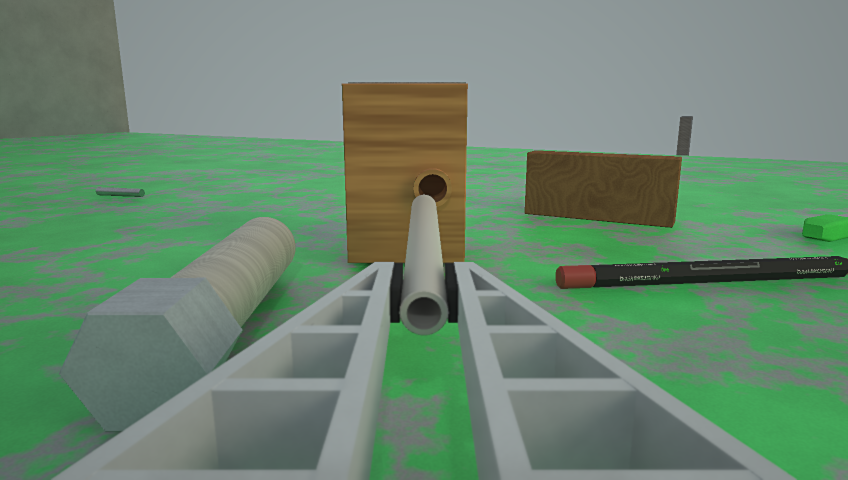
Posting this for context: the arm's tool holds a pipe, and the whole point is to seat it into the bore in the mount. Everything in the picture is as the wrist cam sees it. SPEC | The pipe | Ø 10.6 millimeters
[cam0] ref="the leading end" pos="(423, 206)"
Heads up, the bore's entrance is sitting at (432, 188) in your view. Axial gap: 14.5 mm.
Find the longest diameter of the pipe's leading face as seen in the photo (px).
24 px
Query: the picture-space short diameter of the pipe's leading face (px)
24 px
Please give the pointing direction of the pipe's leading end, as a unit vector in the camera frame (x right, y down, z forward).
[0.00, -0.24, 0.97]
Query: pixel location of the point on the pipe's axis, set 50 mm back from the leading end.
(423, 233)
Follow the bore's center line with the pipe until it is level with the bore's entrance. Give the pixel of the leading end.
(423, 201)
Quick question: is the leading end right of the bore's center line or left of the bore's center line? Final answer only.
Left
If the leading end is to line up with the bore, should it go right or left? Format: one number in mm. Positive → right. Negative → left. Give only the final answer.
4.0
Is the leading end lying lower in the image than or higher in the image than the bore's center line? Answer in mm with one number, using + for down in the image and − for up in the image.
5.7
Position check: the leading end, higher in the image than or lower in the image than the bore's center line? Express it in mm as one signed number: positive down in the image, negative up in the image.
5.7
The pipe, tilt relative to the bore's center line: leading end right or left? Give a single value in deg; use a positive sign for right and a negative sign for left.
0
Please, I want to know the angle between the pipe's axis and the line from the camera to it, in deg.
11 degrees
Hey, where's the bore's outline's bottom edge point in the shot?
(432, 202)
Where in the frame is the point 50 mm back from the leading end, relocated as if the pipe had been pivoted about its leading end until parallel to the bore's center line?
(423, 233)
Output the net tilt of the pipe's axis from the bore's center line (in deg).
0 degrees
